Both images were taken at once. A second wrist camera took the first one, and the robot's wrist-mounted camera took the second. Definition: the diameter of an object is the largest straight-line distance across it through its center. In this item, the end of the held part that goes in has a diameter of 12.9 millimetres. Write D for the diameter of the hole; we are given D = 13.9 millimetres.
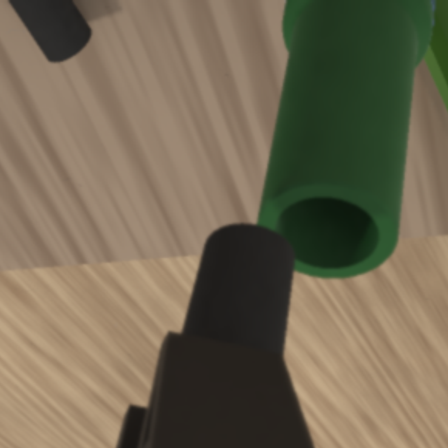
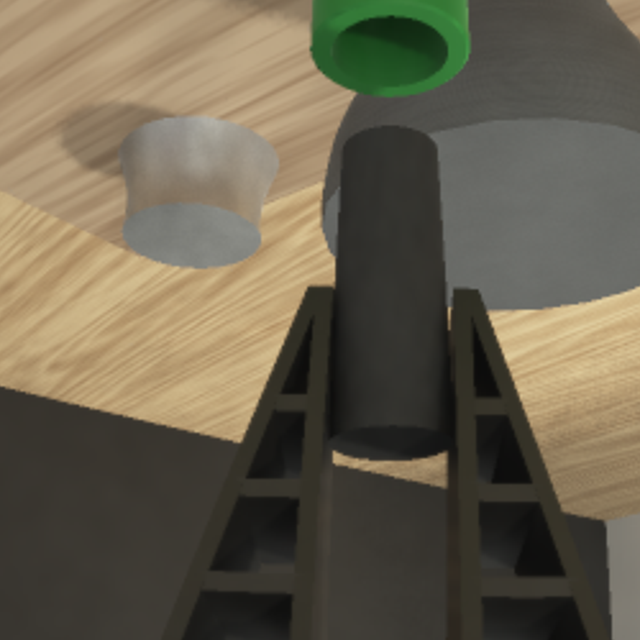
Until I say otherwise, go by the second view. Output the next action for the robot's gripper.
Shift the held part 10 mm towards the camera. Then guide it straight in.
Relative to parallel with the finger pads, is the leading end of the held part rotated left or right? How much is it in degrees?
left, 1°
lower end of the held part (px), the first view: (249, 255)
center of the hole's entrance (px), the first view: (326, 234)
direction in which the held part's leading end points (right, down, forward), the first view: [0.15, -0.85, 0.50]
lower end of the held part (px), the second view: (389, 152)
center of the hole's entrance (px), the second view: (390, 52)
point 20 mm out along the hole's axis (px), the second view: (390, 196)
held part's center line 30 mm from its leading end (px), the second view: (391, 381)
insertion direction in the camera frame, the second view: [-0.02, -0.94, 0.34]
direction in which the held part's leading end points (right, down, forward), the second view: [-0.02, -0.94, 0.34]
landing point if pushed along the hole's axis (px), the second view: (389, 100)
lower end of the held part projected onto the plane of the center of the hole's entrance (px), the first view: (258, 209)
